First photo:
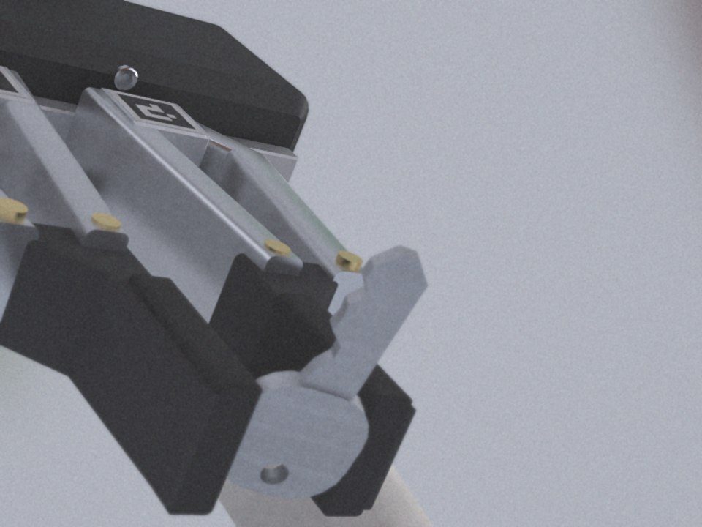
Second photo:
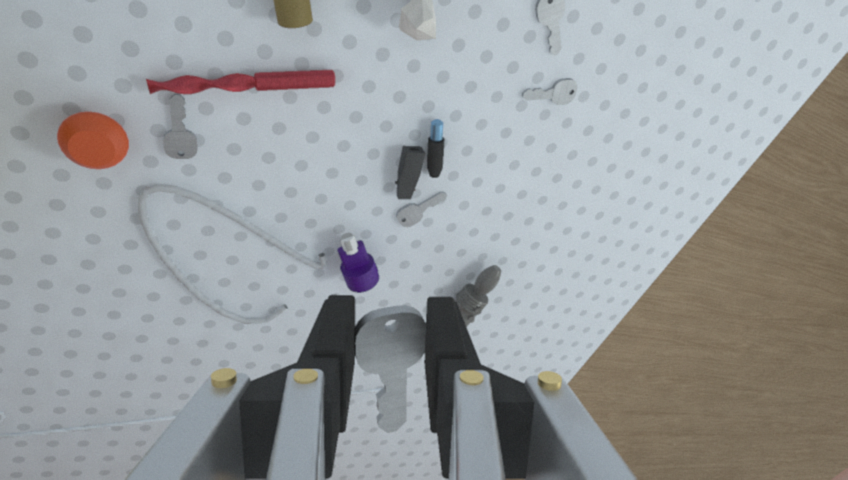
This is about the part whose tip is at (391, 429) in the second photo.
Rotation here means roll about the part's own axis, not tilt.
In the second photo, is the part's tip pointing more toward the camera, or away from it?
Away
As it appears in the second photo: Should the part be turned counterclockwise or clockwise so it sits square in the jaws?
Clockwise
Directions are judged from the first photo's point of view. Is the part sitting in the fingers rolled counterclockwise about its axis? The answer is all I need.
No
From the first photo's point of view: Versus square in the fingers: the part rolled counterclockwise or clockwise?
Clockwise
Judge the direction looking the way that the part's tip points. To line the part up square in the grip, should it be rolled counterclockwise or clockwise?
Clockwise
